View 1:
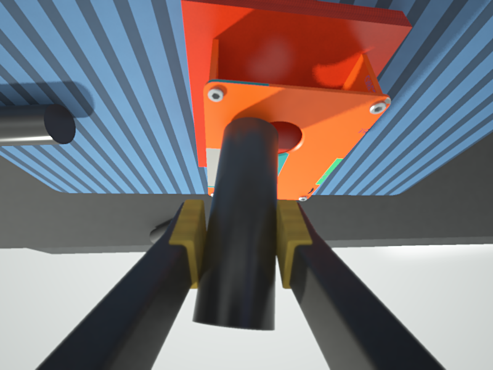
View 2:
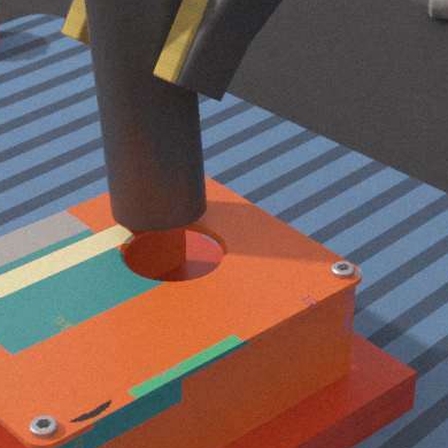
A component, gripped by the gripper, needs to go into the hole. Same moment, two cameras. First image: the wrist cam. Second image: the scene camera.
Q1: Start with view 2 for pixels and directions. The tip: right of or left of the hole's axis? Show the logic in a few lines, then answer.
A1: Tip at (159, 208), hole at (173, 251)
Gap along the axis ≈ 4.6 mm
Pushed straight in, it lands at (159, 221)
Its miss has a component of 12.9 px left
Scale that way ≈ 3.38 px/mm
Offset = 12.9 / 3.38 = 3.8 mm
=> Left
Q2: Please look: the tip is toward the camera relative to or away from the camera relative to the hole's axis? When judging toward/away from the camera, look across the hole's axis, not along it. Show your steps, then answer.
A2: View 2: tip at (159, 208), hole at (173, 251)
View 1: tip at (250, 137), hole at (276, 140)
Let g be the gap along the axis, d the offset away from view 2's camera, and s the offset to the right in view 2
s ≈ -3.8 mm
In view 2 it looks 13.1 mm out along the axis: 0.83 g + 0.55 d = 13.1
In view 1 it looks -3.3 mm out along the axis: 0.79 g - 0.5 d - 0.36 s = -3.3
Solving: g = 4.7 mm, d = 16.7 mm
=> Away
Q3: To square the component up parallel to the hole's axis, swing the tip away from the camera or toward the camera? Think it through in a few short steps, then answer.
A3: If it were straight, the component would be seen about 58° from end-on
It's seen about 62° from end-on
Its rear end leans 62 - 58 = 4° away from the camera, so its tip points toward the camera
=> Away
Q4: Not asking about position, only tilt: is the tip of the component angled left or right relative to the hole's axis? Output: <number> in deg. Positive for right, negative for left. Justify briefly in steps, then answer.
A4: Tip at (159, 208)
50 mm back along its center line: (142, 51)
If it were straight, that would be at (153, 56)
The difference has a component of 10.7 px left
At about 3.6 px/mm, that's 10.7 / 3.6 = 3.0 mm
Its rear end leans asin(3.0 / 50) = 3° that way, so its tip points right
=> 3
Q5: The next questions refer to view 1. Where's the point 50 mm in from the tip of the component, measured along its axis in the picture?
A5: (241, 231)
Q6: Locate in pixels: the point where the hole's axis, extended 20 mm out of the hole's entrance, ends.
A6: (278, 171)
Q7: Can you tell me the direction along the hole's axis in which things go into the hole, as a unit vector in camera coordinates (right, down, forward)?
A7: [0.00, -0.88, 0.47]
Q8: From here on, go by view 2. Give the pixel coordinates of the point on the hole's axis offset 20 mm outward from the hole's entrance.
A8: (172, 192)
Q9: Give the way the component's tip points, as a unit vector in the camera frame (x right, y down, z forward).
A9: [0.02, 0.86, 0.51]
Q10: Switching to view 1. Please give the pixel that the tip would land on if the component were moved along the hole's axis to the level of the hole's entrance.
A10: (250, 130)
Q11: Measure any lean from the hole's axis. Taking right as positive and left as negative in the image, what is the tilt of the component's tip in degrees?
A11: 5°
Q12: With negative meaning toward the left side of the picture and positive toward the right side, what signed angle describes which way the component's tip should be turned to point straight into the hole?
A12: -5°
